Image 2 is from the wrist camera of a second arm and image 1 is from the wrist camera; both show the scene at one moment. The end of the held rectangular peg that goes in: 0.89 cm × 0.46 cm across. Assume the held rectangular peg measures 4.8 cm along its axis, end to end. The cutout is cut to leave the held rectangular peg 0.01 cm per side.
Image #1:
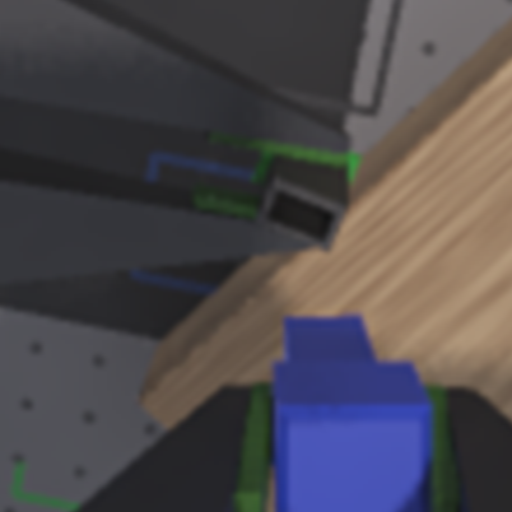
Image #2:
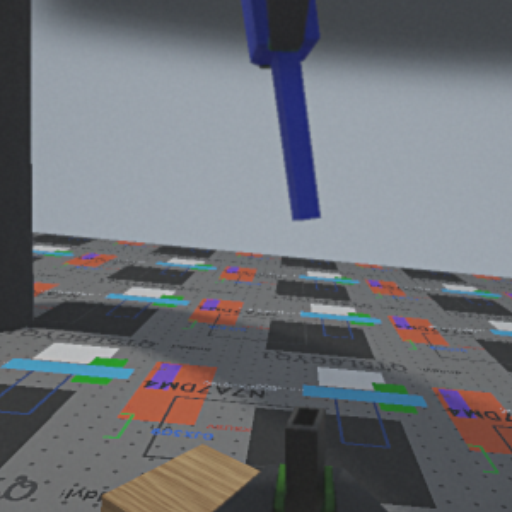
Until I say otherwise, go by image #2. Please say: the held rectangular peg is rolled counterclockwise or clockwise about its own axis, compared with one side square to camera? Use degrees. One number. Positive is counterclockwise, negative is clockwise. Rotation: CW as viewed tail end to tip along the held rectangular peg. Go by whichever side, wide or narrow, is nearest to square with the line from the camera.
12

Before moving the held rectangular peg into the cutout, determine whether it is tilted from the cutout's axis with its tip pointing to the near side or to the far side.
near side

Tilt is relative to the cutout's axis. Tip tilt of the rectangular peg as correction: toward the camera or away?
As correction, the tip should be tilted 2° away from the camera.

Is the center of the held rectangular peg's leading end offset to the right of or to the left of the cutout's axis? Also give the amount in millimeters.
0 mm

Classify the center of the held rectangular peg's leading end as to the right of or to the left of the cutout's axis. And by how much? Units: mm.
0 mm

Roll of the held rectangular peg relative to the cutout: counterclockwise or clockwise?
counterclockwise

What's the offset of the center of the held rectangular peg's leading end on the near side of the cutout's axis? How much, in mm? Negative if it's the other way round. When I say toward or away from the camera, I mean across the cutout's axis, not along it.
-4

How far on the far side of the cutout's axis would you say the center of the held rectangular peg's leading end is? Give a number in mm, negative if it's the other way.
4

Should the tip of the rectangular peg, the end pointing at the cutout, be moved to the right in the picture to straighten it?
No

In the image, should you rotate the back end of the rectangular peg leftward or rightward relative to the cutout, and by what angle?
Rightward, 8°

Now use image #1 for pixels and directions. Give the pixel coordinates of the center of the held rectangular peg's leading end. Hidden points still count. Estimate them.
[322, 335]

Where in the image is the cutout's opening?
[301, 216]

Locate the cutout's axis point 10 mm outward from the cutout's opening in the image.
[298, 237]

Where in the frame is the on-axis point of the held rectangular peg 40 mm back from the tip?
[347, 451]

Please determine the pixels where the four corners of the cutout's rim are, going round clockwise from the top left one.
[278, 188], [337, 213], [324, 243], [265, 219]

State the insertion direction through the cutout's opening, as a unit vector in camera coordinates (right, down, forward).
[0.05, -0.15, 0.99]

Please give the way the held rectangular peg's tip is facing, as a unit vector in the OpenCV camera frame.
[-0.02, -0.02, 1.00]

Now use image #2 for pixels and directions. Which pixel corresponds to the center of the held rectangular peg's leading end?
[306, 219]

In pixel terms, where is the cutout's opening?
[305, 416]

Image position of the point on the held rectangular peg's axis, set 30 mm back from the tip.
[286, 72]

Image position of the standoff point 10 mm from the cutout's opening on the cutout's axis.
[306, 374]

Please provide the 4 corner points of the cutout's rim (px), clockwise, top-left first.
[299, 407], [319, 409], [313, 426], [291, 424]

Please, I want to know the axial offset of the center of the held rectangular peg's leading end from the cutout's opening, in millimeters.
44 mm

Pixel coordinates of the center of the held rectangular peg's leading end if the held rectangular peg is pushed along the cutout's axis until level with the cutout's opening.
[304, 409]

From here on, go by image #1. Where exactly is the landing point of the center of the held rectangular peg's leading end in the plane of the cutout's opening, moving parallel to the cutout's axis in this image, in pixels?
[328, 219]

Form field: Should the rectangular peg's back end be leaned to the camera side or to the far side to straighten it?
The back end should be leaned 8° to the far side.

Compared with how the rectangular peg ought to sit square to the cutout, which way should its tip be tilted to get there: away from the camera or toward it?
Toward it

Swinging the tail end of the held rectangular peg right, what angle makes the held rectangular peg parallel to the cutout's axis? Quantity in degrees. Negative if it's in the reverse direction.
-3
